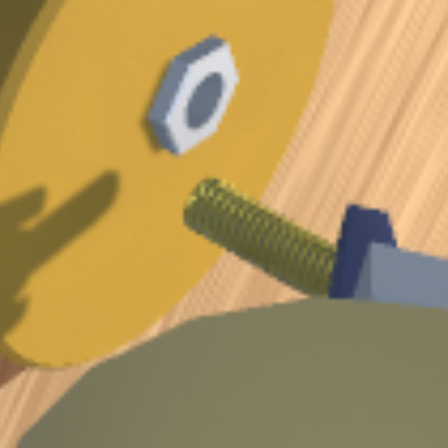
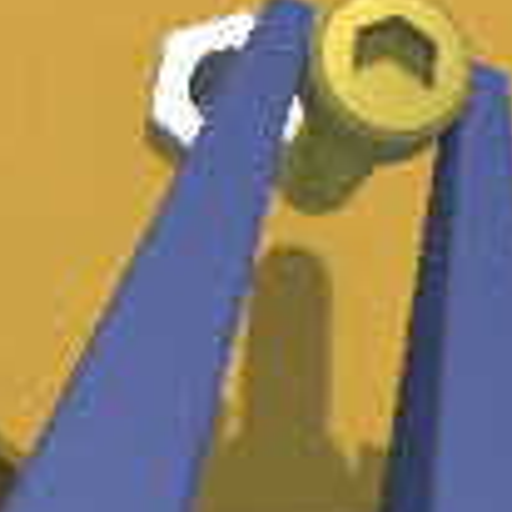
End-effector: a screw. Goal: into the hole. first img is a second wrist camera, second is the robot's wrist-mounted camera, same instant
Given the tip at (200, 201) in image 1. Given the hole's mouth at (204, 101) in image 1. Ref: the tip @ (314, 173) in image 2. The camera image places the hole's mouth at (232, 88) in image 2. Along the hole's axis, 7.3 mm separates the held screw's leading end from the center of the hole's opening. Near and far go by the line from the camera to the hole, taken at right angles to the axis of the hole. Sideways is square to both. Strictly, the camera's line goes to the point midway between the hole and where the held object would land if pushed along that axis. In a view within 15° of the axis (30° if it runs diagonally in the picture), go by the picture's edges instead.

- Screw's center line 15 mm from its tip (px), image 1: (292, 254)
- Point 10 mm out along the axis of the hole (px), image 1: (264, 133)
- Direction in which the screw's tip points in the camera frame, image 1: [-0.83, -0.47, 0.29]
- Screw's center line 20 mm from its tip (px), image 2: (364, 102)
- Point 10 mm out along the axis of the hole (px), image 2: (248, 50)
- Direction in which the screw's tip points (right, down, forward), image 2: [-0.28, 0.37, 0.88]
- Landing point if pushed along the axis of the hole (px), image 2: (300, 196)
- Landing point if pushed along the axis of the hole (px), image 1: (156, 177)
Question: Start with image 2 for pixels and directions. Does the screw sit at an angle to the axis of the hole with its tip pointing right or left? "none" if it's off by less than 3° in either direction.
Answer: none
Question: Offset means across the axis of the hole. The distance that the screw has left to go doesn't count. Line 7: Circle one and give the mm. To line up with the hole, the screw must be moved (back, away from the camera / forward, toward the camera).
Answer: Back, away from the camera, 6.5 mm
